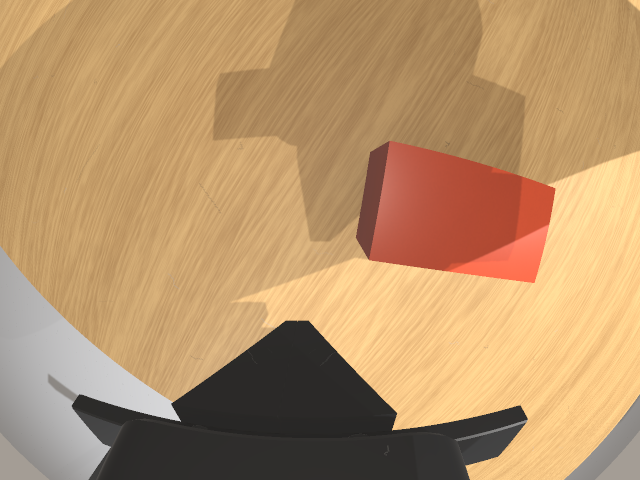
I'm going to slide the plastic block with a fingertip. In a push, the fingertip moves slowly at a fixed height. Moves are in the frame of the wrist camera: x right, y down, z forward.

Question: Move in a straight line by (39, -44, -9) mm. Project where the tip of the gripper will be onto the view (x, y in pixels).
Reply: (406, 208)

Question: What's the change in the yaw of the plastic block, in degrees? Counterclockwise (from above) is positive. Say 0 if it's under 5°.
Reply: -27

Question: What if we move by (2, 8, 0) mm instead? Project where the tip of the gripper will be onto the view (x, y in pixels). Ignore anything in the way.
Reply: (303, 344)

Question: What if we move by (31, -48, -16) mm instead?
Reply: (387, 195)
